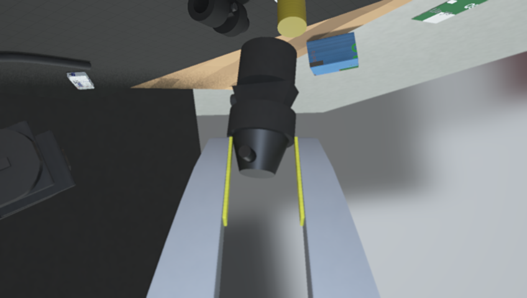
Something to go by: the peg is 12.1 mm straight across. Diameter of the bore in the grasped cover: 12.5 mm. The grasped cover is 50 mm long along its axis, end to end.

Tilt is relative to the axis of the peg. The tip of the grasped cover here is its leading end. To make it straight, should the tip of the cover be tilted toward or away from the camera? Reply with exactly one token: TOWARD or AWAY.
AWAY

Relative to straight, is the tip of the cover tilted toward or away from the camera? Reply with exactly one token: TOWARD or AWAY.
TOWARD

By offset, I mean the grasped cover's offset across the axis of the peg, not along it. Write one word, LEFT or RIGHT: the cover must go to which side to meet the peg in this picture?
RIGHT

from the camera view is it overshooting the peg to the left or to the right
to the left

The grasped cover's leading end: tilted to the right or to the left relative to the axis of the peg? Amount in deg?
right, 5.6°

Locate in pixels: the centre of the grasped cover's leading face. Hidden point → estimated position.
(268, 52)

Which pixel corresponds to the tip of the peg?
(292, 27)

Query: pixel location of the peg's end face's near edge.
(292, 16)

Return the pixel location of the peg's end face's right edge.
(306, 26)

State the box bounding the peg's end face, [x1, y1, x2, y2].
[277, 16, 306, 37]

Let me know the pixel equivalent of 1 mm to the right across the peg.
2.4

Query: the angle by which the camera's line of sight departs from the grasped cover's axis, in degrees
58.3°

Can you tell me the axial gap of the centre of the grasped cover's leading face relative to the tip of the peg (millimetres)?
13.3 mm

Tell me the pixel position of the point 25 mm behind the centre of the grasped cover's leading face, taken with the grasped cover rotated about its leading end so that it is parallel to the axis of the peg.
(269, 105)

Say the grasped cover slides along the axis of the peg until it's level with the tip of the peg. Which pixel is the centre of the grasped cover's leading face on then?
(268, 27)

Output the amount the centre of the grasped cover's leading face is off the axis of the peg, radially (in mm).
9.7 mm
